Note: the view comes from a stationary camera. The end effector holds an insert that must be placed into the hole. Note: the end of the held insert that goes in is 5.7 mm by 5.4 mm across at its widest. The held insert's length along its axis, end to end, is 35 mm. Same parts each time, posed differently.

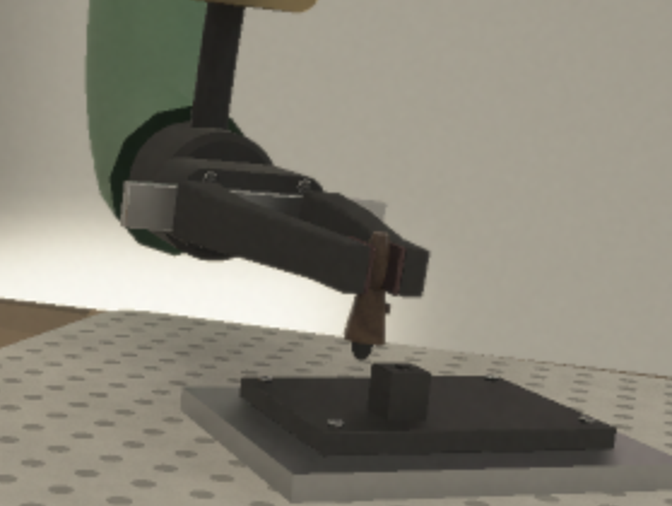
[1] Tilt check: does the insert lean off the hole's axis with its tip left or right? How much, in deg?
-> 3.3 degrees left

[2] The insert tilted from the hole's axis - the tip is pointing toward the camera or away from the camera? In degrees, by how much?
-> 1.3 degrees away

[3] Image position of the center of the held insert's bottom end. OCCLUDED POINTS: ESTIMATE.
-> x=360, y=358

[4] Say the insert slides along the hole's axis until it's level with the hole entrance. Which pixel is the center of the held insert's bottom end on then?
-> x=360, y=361

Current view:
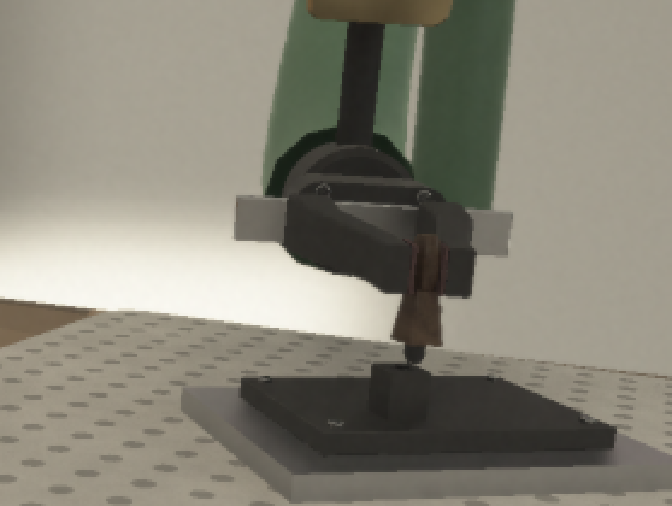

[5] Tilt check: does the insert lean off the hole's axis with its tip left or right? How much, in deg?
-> 0.2 degrees right

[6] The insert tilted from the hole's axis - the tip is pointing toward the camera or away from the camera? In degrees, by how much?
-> 2.3 degrees toward

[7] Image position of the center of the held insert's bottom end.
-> x=413, y=363

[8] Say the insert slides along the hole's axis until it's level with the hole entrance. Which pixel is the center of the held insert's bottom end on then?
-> x=413, y=367

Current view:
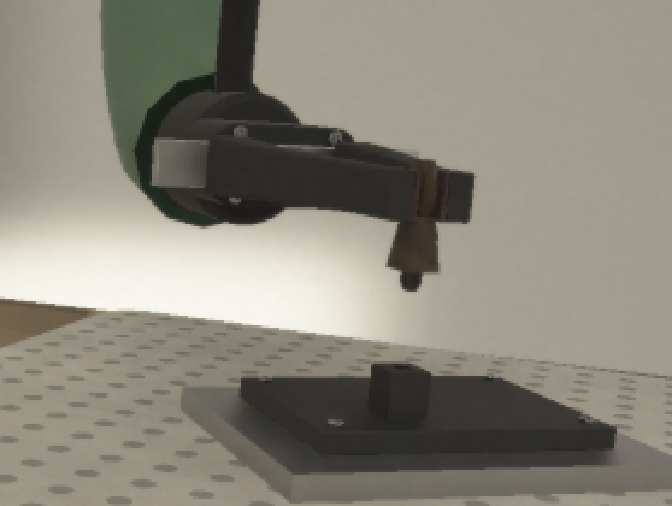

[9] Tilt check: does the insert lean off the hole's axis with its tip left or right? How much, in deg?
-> 0.0 degrees

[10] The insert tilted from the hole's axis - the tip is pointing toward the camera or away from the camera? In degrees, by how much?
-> 0.0 degrees

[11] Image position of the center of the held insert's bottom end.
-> x=409, y=291

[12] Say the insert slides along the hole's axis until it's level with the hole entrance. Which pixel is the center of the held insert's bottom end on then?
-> x=401, y=367

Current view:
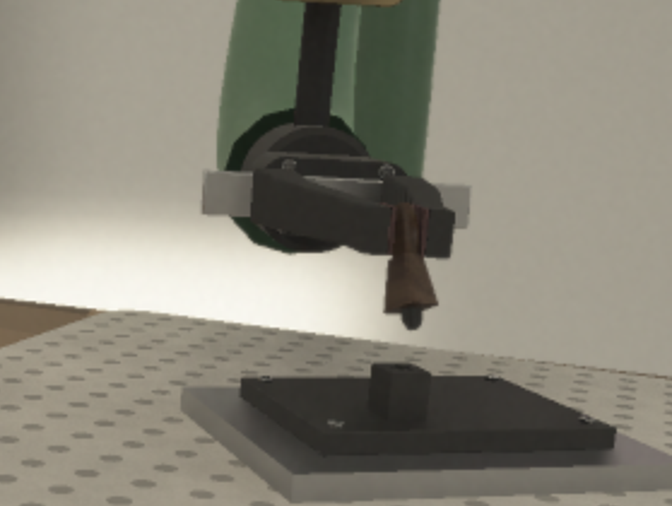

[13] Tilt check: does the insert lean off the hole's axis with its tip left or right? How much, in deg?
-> 12.2 degrees right

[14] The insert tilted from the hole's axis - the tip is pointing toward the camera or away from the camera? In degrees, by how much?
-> 21.0 degrees toward

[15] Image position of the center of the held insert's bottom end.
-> x=413, y=329

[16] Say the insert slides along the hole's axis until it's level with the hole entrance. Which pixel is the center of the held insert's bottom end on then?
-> x=409, y=366

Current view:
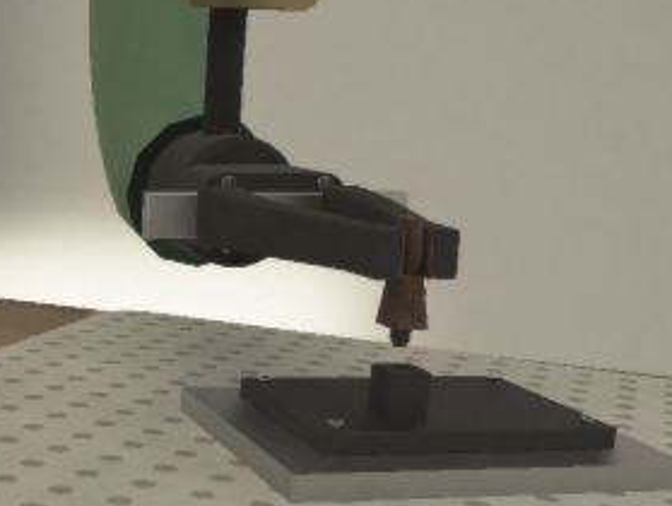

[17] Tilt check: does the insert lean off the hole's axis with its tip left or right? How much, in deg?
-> 2.0 degrees right

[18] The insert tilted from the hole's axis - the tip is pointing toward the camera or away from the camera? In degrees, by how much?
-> 0.9 degrees away

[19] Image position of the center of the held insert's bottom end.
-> x=399, y=346

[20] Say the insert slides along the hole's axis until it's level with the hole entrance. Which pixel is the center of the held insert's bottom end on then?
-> x=397, y=367

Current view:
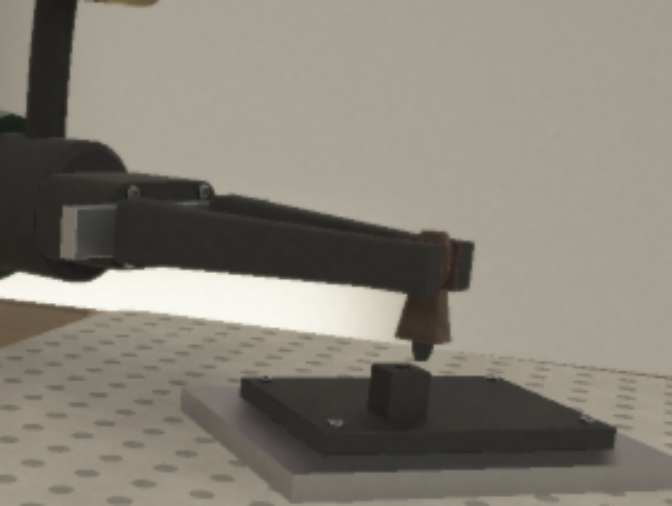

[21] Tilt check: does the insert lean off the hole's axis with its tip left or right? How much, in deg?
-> 0.1 degrees right

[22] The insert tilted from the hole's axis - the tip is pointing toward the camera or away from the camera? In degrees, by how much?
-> 1.0 degrees toward

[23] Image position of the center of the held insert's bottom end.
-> x=420, y=360

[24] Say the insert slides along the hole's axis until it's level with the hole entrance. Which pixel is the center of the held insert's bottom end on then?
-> x=419, y=369

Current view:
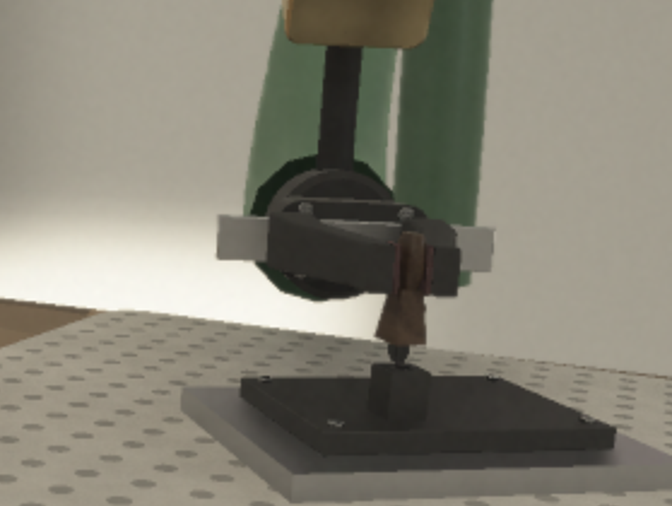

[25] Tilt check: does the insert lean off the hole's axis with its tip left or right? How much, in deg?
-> 0.6 degrees left

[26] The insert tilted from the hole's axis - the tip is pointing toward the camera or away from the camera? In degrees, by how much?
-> 0.6 degrees toward

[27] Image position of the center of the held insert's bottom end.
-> x=397, y=361

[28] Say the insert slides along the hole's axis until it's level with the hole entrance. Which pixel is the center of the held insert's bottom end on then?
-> x=396, y=367

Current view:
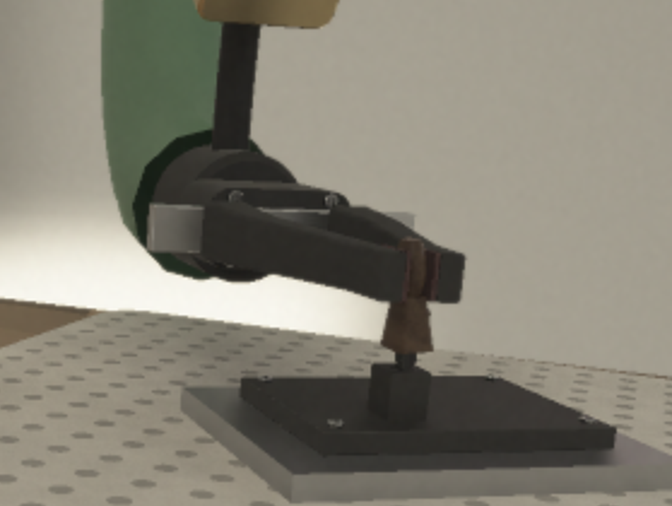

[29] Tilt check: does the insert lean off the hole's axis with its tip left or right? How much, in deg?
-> 3.6 degrees right

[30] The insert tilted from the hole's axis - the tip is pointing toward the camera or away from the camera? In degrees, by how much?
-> 1.8 degrees away

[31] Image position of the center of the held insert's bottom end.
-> x=405, y=368

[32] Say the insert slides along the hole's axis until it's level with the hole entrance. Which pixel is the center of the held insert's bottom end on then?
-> x=405, y=369
